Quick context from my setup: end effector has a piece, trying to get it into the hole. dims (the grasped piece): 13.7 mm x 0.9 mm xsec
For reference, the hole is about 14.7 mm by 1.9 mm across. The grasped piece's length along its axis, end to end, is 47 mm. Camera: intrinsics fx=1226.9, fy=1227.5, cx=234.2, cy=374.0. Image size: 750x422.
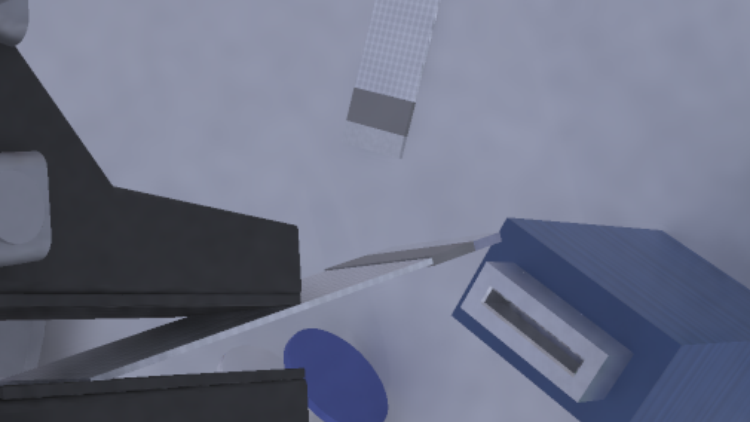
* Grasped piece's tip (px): (444, 244)
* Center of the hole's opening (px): (530, 330)
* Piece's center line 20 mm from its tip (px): (300, 293)
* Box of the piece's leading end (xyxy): [391, 231, 501, 255]
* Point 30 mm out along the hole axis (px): (370, 336)
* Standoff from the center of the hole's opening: 2.7 cm
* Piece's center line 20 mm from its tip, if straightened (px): (308, 237)

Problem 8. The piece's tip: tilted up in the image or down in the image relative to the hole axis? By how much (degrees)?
14.1° up

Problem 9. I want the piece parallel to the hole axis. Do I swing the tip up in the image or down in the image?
Down

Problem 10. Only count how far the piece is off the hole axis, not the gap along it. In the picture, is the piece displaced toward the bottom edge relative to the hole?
No

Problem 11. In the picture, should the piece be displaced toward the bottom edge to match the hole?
Yes

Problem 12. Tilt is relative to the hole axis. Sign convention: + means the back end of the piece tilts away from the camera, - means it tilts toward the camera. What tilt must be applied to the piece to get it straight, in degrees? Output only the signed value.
-4.4

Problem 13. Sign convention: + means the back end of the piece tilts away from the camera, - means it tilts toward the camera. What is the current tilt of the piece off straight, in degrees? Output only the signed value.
+4.4

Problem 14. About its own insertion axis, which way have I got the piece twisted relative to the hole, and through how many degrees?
Counterclockwise, through 38.4 degrees.

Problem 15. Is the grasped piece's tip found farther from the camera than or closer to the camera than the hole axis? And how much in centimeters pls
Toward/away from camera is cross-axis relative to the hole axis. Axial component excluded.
0.7 cm closer

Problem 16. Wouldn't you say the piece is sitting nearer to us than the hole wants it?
Yes
